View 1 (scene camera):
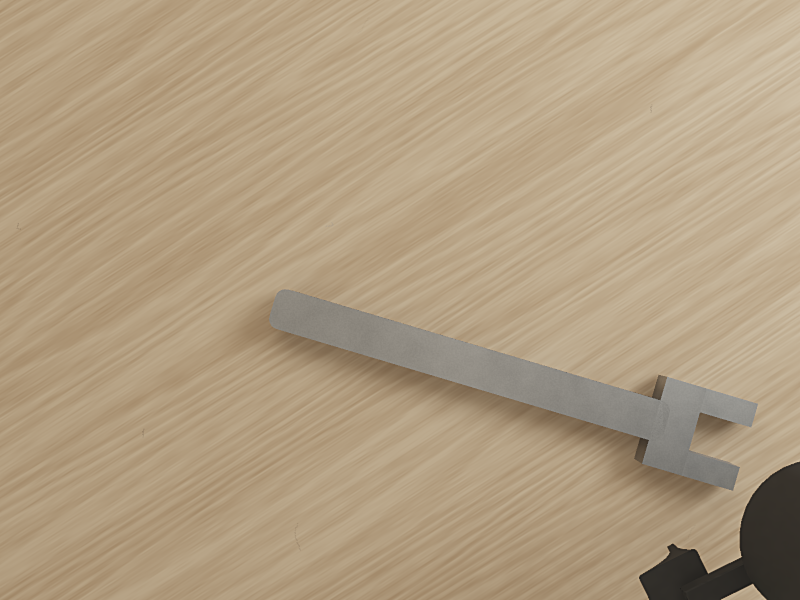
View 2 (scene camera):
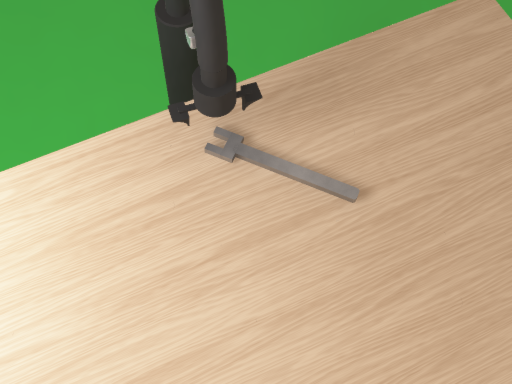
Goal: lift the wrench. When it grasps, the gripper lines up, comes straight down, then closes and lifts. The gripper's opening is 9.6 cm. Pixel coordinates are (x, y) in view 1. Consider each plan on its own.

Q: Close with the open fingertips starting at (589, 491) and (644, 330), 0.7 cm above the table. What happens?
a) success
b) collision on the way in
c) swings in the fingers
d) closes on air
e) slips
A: c

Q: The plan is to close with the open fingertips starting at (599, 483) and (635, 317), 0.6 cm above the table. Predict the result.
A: It swings in the fingers, since they grip too far from its center of mass.

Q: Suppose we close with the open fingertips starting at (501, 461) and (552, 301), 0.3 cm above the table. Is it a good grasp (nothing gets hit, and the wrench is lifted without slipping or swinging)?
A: Yes.
